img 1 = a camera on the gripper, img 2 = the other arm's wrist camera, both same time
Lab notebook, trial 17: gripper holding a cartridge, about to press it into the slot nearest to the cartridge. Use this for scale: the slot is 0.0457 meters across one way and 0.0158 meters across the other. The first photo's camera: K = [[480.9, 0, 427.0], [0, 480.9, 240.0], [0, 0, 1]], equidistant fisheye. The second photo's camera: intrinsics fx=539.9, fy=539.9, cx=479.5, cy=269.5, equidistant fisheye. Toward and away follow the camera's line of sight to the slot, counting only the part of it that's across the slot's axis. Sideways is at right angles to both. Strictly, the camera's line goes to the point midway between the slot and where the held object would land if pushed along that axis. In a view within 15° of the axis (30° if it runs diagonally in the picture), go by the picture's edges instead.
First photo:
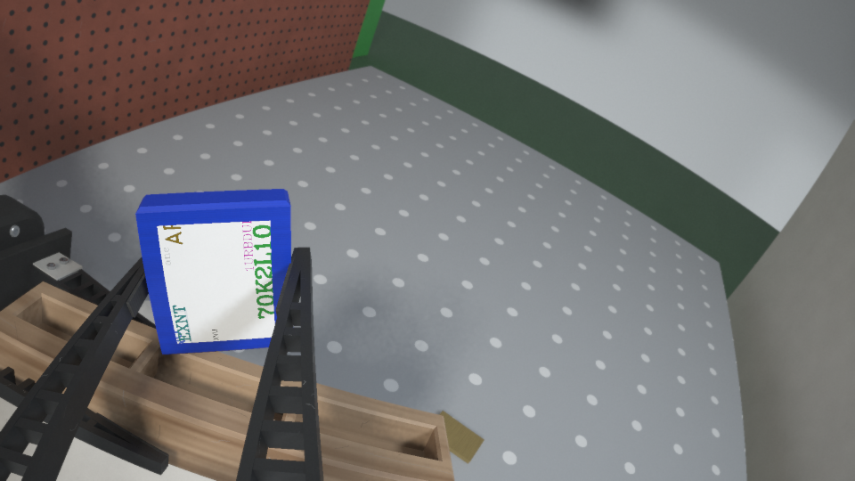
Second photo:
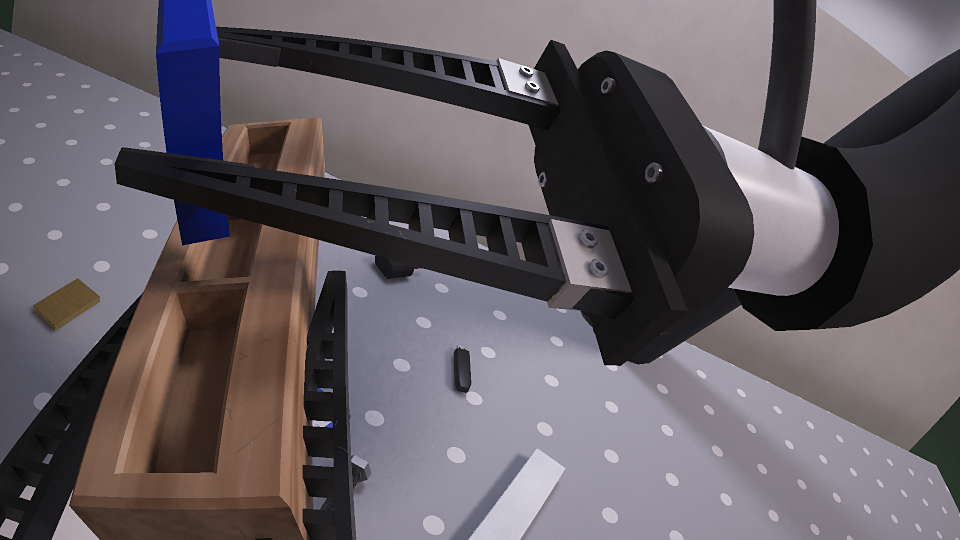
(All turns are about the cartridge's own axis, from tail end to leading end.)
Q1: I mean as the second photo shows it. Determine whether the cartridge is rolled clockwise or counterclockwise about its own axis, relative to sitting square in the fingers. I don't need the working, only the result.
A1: Counterclockwise

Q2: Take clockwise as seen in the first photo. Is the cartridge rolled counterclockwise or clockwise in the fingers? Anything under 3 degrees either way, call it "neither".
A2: Counterclockwise

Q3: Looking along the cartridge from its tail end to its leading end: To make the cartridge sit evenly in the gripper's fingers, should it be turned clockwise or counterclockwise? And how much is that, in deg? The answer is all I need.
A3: 17.2 degrees clockwise
